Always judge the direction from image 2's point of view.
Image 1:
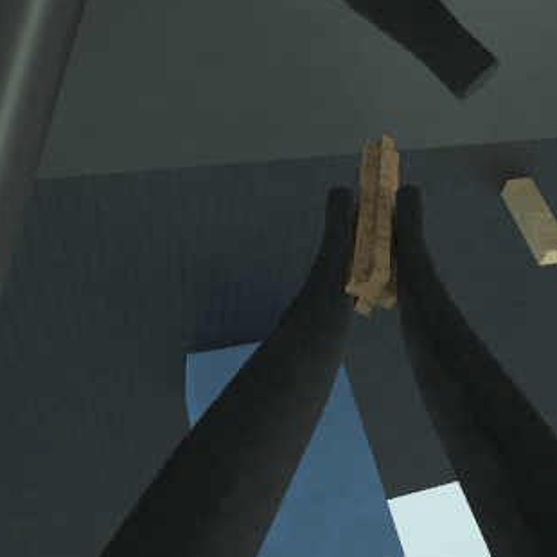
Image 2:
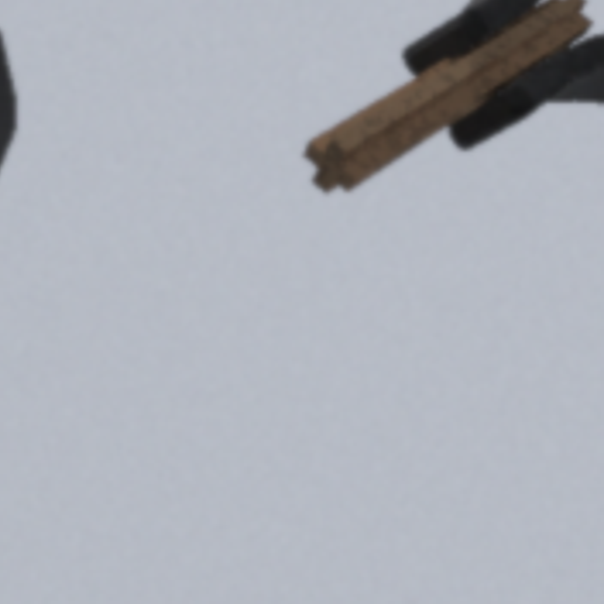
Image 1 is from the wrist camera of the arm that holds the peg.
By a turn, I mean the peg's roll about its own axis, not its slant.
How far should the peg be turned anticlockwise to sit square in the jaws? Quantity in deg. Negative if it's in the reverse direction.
-27
